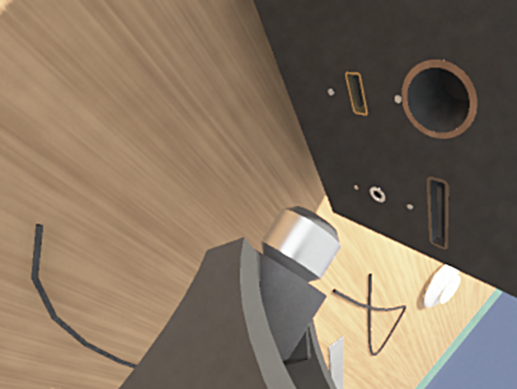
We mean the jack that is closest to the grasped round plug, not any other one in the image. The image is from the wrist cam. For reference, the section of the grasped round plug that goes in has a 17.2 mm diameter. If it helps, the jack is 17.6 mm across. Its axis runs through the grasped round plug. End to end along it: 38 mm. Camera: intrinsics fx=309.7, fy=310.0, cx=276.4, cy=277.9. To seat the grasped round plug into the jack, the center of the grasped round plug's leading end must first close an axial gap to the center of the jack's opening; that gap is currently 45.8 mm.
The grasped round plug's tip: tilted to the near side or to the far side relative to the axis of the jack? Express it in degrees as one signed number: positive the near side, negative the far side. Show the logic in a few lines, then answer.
If it were straight, the grasped round plug would be seen about 70° from end-on
It's seen about 78° from end-on
Its tail end leans 78 - 70 = 8° to the far side, so its tip points to the near side
Answer: 8

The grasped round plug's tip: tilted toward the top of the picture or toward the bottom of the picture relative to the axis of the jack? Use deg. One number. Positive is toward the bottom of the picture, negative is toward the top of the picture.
-14
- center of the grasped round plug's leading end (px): [315, 220]
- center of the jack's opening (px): [436, 102]
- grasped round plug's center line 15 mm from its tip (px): [282, 273]
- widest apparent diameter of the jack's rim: 68 px
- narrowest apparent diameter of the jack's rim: 60 px
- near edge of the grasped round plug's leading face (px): [320, 216]
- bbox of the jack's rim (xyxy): [407, 67, 470, 132]
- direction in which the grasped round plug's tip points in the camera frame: [0.53, -0.85, -0.01]
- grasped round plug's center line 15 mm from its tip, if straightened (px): [271, 263]
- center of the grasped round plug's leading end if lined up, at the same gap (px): [315, 220]
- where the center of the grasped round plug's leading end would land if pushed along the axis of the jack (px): [436, 102]
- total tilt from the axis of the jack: 15°
